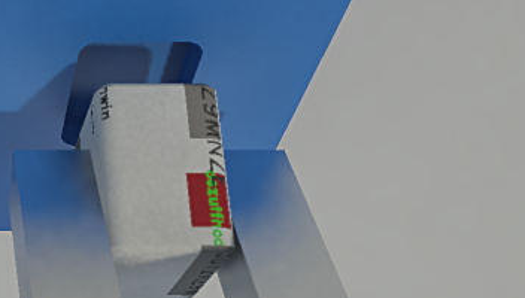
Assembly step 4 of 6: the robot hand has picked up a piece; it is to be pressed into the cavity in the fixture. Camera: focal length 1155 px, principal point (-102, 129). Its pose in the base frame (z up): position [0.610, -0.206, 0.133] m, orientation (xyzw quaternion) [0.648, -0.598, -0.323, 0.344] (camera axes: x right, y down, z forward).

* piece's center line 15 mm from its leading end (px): (147, 205)
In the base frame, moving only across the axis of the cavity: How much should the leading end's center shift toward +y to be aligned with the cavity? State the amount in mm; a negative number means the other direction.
1.1
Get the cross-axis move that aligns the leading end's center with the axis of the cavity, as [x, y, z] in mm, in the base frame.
[-1.2, 1.1, 0.0]
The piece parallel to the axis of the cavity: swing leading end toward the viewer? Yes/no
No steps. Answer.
no
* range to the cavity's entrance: 19.9 cm
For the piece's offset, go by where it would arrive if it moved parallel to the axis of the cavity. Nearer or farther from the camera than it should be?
nearer
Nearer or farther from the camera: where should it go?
farther
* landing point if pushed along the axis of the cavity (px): (136, 93)
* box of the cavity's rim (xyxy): [58, 40, 207, 146]
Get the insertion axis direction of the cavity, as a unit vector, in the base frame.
[0.00, 0.00, -1.00]
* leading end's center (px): (139, 119)
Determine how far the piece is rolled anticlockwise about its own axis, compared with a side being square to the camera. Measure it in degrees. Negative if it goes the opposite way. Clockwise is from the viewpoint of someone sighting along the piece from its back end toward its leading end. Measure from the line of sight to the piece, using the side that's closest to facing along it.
-13
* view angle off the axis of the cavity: 55°
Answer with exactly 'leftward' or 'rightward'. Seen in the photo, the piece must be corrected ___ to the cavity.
leftward
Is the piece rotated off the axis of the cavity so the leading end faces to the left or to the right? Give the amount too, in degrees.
2° right
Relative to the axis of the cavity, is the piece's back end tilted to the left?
yes
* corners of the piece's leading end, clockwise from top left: (101, 83), (212, 83), (173, 151), (76, 151)
